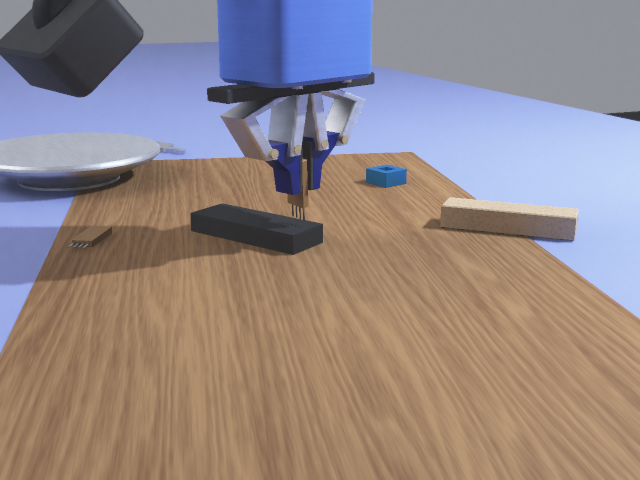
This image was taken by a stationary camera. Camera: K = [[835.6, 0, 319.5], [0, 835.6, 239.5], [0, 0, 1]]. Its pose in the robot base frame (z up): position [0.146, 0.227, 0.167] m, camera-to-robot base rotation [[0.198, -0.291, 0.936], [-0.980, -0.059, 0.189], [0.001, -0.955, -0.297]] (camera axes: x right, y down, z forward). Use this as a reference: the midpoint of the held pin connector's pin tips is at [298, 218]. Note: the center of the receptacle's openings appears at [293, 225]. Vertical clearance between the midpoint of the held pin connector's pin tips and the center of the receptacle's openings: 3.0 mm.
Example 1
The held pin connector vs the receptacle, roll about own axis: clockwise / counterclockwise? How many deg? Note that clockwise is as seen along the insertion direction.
Hard to tell from this view: somewhere between 24.0° clockwise and 4.0° counterclockwise. A closer look or another angle would help.
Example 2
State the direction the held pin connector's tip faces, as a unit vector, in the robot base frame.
[0.18, 0.01, -0.98]
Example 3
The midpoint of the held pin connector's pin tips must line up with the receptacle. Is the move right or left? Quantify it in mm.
2.8 mm left
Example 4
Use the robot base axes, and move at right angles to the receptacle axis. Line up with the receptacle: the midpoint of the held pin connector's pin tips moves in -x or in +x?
-x
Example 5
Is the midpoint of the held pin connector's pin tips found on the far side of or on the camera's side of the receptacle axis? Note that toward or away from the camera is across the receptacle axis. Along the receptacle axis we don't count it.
far side
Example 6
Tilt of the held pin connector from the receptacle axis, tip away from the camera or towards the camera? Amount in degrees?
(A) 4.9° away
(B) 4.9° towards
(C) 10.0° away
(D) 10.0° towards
C
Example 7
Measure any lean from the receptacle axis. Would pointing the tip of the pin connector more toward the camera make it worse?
No
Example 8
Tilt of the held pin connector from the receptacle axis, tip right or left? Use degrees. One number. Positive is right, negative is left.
2.0
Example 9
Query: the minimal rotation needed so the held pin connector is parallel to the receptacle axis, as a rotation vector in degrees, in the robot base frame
[0, 10, 0]
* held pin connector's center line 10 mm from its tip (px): [297, 200]
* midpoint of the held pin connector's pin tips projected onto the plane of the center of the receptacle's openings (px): [298, 223]
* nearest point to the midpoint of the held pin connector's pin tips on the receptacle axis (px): [293, 220]
